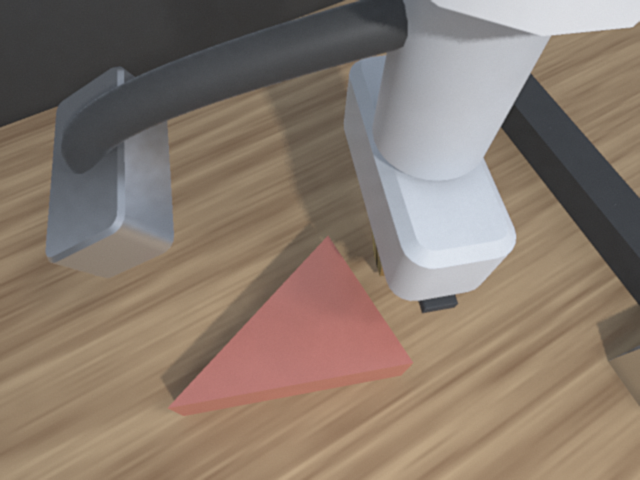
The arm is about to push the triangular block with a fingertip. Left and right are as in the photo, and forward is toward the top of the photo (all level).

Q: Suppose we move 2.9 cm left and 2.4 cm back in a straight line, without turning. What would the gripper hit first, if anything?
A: The triangular block
